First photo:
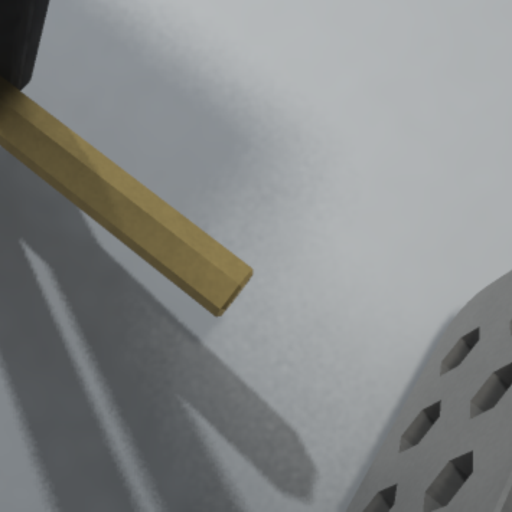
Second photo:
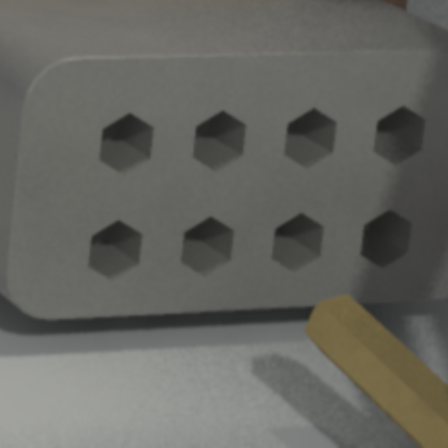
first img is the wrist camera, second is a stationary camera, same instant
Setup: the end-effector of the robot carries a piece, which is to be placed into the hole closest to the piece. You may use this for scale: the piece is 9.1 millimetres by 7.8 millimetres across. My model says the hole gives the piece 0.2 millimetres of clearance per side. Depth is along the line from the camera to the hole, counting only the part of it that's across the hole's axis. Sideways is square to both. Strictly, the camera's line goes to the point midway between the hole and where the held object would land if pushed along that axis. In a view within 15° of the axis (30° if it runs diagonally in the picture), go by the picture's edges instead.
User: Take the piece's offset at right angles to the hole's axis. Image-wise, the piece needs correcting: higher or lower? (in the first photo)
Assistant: Higher
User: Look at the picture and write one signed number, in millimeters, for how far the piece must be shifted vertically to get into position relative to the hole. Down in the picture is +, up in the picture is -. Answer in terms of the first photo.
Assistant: -2.3 mm
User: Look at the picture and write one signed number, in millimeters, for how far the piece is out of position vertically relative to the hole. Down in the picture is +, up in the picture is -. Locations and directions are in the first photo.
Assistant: +2.3 mm
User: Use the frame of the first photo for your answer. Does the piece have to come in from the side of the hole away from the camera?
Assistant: No
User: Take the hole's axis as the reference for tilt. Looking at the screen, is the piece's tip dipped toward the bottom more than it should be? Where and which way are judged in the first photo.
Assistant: No
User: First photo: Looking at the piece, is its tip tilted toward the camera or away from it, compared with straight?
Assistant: toward
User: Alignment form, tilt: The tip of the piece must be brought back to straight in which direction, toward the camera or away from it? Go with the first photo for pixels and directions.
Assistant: The tip must be brought back 5.9° away from the camera.
